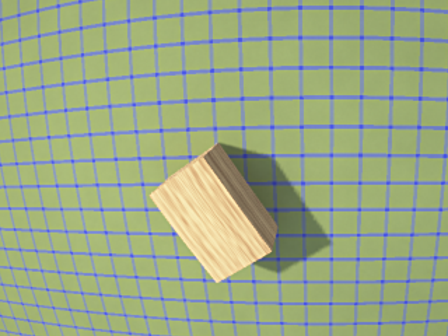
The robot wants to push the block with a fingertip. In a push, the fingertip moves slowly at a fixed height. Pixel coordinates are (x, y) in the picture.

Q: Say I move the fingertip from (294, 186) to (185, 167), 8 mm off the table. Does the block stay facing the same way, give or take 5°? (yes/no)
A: no
